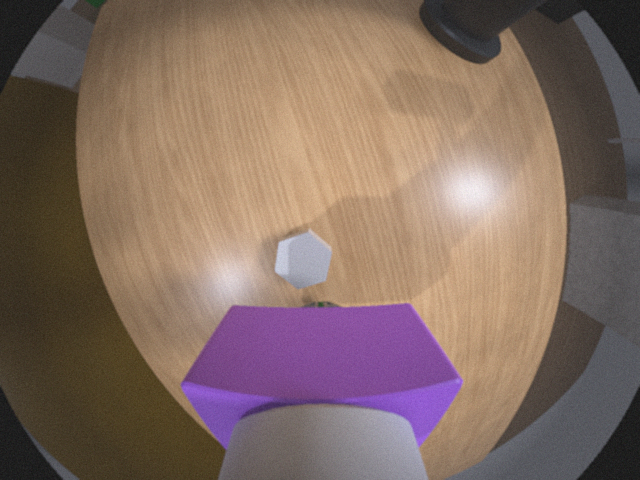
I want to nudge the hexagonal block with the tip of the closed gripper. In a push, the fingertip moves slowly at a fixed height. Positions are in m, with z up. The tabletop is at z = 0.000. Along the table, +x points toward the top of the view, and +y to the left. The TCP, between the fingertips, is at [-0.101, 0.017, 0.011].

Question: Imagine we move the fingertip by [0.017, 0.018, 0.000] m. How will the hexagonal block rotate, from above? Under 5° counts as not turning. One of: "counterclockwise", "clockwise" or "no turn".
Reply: clockwise
